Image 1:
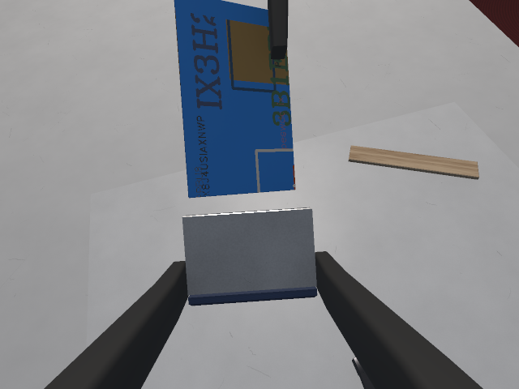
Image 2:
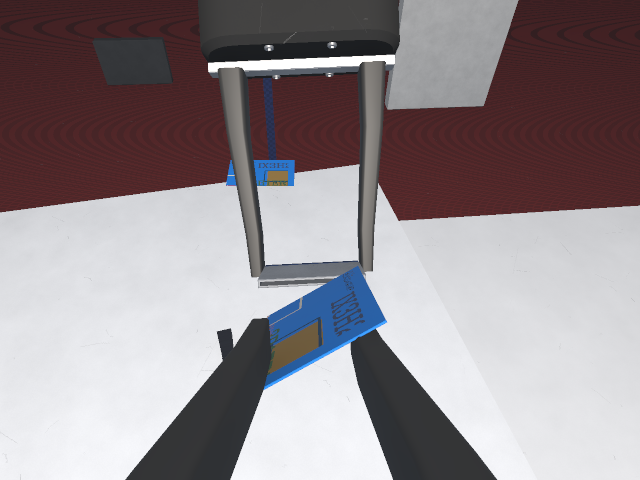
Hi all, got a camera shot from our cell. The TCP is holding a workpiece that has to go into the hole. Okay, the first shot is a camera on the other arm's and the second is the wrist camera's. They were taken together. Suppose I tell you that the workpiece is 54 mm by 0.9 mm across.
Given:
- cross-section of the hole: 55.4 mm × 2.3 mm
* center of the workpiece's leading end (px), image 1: [246, 193]
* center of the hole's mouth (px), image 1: [247, 211]
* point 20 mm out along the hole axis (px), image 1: [244, 167]
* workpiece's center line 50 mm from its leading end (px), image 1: [238, 83]
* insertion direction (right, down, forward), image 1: [0.06, 1.00, 0.04]
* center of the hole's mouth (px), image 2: [312, 281]
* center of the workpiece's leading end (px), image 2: [312, 291]
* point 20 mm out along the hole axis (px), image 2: [311, 291]
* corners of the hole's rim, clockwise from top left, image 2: [260, 281], [363, 276], [363, 280], [260, 286]
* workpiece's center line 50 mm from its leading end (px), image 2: [312, 324]
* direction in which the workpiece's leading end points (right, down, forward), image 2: [-0.02, -0.15, 0.99]
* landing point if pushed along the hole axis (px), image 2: [312, 287]
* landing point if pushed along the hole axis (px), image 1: [247, 211]
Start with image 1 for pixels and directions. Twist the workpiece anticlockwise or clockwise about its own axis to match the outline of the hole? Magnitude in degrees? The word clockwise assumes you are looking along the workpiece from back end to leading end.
clockwise, 27 degrees
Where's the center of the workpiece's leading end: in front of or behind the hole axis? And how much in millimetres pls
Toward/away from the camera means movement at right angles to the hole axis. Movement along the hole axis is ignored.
behind, 3.6 mm
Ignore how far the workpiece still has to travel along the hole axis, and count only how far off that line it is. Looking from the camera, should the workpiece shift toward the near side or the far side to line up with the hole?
Near side
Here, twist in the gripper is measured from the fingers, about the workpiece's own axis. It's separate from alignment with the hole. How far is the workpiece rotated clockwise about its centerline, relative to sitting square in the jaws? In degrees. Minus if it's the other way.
-27
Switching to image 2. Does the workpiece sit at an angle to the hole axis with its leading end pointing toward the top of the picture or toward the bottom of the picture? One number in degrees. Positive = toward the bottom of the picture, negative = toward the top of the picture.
0
